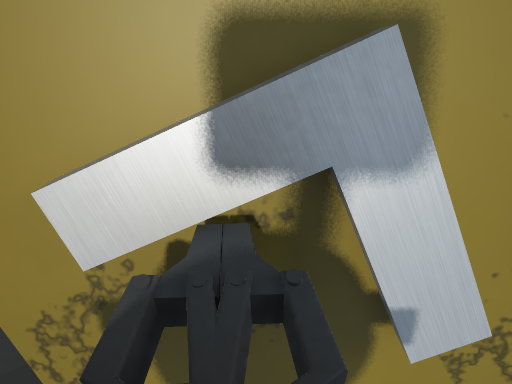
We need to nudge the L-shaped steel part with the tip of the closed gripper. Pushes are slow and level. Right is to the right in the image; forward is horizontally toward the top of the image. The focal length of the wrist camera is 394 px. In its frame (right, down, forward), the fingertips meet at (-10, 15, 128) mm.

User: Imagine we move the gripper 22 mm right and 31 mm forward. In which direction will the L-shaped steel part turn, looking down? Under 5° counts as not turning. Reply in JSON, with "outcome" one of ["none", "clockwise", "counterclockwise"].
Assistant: {"outcome": "clockwise"}
